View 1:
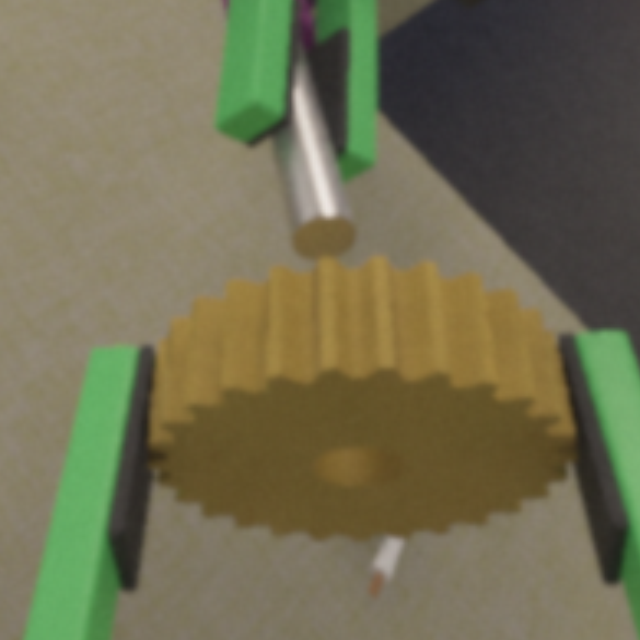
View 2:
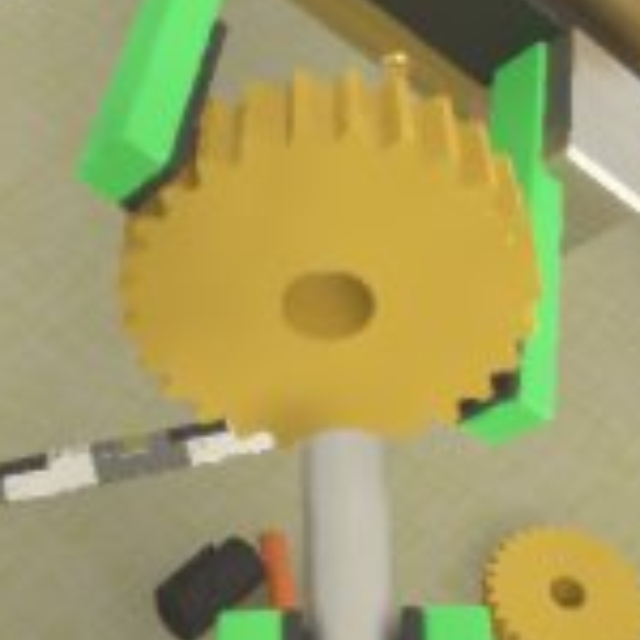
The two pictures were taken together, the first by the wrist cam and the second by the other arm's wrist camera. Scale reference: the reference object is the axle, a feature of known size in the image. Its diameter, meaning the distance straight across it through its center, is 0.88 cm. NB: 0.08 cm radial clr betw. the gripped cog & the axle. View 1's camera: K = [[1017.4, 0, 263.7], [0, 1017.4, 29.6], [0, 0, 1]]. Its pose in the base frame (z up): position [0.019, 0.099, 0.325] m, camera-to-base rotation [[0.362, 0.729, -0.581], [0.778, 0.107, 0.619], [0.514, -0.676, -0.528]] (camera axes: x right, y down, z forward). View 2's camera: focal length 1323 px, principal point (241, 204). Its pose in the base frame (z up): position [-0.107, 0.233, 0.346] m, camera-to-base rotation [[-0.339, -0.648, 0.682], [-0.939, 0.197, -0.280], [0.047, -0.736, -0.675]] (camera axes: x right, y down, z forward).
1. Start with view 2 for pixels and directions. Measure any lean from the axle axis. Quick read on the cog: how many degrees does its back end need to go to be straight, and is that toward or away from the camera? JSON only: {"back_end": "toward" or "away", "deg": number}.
{"back_end": "toward", "deg": 14}
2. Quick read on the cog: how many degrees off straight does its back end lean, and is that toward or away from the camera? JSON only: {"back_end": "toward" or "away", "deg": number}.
{"back_end": "away", "deg": 14}
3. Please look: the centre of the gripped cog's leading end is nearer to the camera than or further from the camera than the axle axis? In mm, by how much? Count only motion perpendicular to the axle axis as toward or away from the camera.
further, 1.3 mm
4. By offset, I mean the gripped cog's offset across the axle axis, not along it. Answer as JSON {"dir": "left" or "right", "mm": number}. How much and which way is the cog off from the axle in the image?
{"dir": "left", "mm": 1.0}
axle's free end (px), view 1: (324, 238)
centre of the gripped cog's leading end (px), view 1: (354, 365)
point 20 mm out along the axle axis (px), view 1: (356, 362)
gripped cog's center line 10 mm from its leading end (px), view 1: (358, 449)
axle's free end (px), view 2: (344, 451)
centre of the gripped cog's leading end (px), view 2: (327, 306)
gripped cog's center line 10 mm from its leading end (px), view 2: (325, 250)
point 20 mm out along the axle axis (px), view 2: (336, 291)
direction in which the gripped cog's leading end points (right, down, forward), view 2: [-0.03, 0.59, -0.81]
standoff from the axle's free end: 19.0 mm
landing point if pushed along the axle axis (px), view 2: (334, 458)
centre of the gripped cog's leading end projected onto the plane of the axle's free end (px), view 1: (324, 247)
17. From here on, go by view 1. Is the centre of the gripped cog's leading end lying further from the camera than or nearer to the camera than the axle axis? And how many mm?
further, 1.6 mm
